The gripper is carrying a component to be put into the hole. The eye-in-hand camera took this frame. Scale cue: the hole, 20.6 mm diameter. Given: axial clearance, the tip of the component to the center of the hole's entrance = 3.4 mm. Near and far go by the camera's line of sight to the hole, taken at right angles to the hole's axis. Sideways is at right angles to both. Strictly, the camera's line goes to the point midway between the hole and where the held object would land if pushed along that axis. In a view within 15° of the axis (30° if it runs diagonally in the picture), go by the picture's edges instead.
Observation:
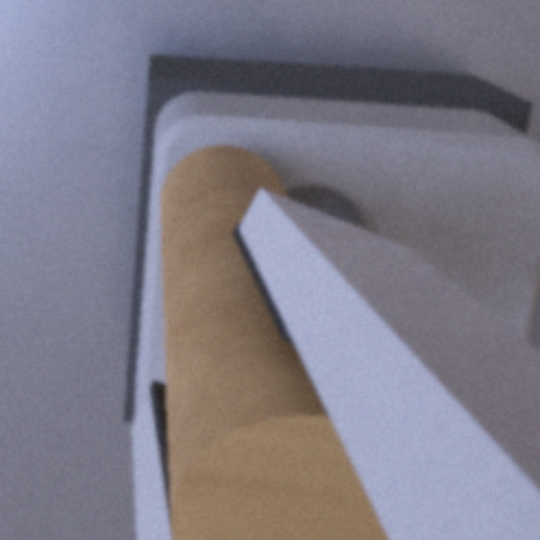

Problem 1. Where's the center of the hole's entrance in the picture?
(309, 244)

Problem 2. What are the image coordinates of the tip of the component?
(221, 203)

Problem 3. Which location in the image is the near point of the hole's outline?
(290, 191)

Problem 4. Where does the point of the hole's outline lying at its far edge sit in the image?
(327, 297)

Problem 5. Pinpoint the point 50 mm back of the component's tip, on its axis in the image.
(265, 376)

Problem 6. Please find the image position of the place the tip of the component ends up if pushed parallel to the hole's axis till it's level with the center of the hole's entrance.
(219, 196)

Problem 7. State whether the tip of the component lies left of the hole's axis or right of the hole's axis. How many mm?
left, 11.3 mm

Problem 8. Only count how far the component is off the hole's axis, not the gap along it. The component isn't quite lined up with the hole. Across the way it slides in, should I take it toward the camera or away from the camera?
away

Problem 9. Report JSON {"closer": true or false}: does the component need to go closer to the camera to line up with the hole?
{"closer": false}
